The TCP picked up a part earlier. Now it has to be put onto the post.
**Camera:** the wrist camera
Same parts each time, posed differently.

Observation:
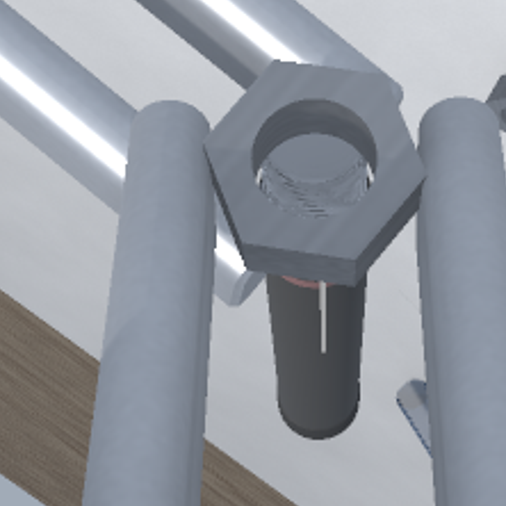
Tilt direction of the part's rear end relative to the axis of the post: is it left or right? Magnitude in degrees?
0°
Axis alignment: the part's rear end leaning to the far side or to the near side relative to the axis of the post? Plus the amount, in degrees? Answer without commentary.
Far side, 1°
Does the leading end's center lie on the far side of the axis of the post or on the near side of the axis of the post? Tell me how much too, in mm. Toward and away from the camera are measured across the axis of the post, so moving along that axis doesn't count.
Near side, 5.0 mm
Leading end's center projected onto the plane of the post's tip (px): (315, 198)
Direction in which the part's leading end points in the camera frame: [0.02, 0.29, 0.96]

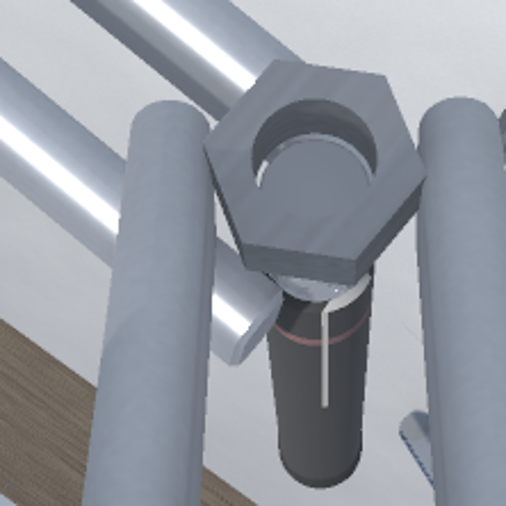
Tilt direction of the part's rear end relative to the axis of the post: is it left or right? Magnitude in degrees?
0°
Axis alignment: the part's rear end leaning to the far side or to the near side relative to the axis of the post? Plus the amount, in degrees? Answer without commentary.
0°
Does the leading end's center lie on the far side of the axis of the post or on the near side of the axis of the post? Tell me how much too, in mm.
0.0 mm
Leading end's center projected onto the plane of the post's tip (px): (315, 190)
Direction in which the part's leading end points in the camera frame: [0.02, 0.29, 0.96]

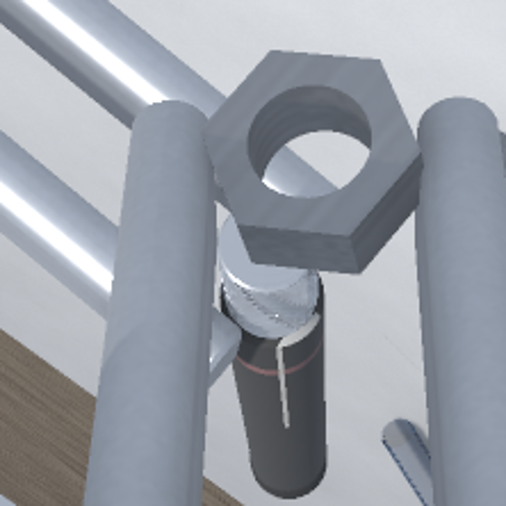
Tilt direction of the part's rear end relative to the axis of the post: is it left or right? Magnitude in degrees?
Left, 6°
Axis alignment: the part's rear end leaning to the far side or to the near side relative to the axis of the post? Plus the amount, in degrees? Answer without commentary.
Far side, 7°
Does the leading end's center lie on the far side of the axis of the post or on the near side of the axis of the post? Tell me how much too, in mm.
Near side, 1.9 mm
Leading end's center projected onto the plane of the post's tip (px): (322, 264)
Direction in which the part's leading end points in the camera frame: [0.14, 0.41, 0.90]

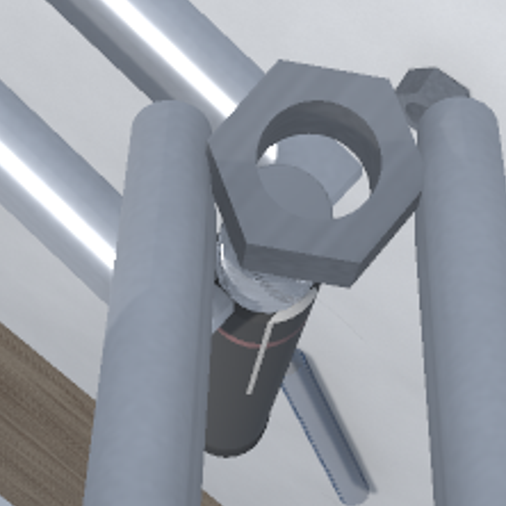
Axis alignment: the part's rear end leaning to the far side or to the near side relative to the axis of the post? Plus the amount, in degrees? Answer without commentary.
Far side, 2°
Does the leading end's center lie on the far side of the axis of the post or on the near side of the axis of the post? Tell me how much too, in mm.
Far side, 1.3 mm
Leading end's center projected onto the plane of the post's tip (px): (305, 205)
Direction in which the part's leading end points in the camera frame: [-0.07, 0.28, 0.96]

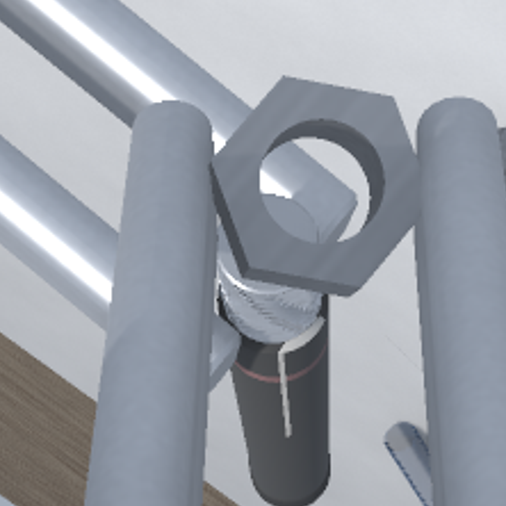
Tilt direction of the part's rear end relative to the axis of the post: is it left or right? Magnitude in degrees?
Right, 6°
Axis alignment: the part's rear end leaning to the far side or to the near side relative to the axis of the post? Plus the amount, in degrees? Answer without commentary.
Near side, 9°
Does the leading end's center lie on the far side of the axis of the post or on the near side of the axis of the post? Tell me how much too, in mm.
Far side, 0.3 mm
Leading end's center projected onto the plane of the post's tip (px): (311, 235)
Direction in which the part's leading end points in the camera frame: [-0.10, 0.14, 0.99]

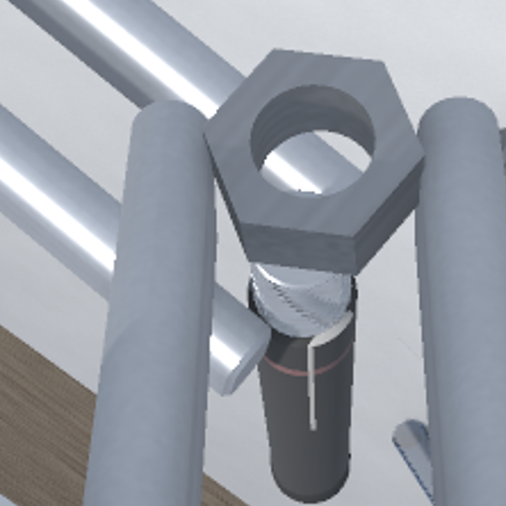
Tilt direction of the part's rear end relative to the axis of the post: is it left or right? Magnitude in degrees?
Left, 2°
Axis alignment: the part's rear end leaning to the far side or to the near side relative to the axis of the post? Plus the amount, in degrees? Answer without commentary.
Far side, 7°
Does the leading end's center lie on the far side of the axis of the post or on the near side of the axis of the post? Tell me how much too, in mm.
Far side, 0.1 mm
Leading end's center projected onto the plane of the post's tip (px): (318, 236)
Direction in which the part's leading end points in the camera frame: [0.07, 0.41, 0.91]

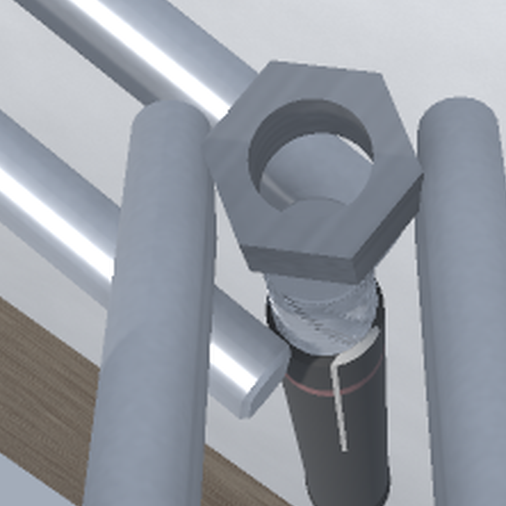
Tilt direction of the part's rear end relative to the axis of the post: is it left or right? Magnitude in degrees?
Left, 3°
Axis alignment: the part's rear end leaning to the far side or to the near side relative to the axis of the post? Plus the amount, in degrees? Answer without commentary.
0°
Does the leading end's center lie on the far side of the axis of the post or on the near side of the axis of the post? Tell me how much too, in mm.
Far side, 3.9 mm
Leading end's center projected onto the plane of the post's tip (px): (319, 194)
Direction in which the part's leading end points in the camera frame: [0.10, 0.29, 0.95]

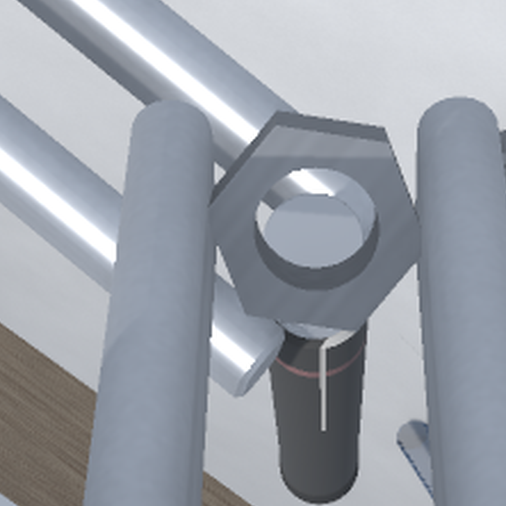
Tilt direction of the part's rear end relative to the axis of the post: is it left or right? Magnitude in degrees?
0°
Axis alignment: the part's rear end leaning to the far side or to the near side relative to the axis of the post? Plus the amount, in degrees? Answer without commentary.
Near side, 29°
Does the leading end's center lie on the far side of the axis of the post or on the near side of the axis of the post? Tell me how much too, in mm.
Near side, 1.3 mm
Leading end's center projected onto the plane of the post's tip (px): (316, 257)
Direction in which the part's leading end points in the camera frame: [0.00, -0.20, 0.98]
